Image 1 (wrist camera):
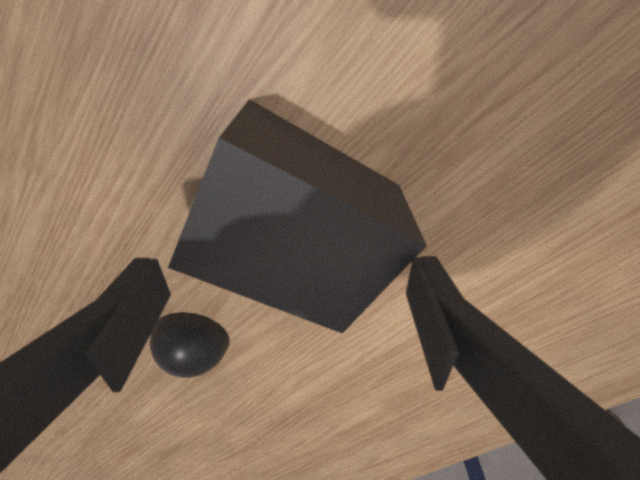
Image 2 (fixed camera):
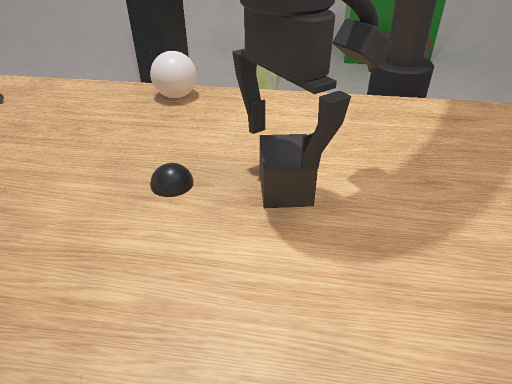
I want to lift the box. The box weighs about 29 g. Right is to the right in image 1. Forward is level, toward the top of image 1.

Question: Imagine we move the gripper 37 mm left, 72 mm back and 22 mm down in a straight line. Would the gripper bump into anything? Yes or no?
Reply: Yes
